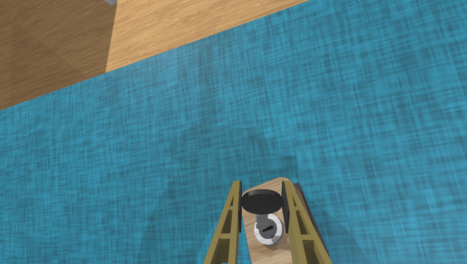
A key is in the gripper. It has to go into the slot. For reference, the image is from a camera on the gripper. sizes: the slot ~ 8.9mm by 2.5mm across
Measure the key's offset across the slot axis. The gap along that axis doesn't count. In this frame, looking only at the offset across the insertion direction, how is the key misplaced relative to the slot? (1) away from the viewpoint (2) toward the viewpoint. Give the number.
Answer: 1
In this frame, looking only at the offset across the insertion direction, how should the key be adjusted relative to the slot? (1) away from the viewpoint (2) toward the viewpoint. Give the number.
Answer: 2
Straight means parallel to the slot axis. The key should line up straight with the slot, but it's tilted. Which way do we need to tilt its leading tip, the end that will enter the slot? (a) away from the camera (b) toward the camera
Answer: b
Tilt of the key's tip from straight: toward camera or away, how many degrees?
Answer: Away, 14°
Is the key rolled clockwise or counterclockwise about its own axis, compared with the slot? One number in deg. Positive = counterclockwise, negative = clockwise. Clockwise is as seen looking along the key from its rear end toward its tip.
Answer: -10
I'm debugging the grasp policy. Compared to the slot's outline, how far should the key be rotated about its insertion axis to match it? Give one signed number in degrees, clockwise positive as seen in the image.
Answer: -10°
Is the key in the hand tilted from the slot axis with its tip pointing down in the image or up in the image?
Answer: down
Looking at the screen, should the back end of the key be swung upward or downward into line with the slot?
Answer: downward
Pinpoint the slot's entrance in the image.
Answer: (267, 228)
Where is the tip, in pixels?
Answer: (260, 228)
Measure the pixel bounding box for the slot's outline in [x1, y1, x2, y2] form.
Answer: [262, 225, 273, 232]
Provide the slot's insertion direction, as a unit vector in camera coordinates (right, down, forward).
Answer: [0.46, 0.48, 0.74]
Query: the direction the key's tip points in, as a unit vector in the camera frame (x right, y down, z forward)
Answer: [0.06, 0.71, 0.70]
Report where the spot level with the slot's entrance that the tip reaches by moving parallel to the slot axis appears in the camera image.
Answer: (265, 230)
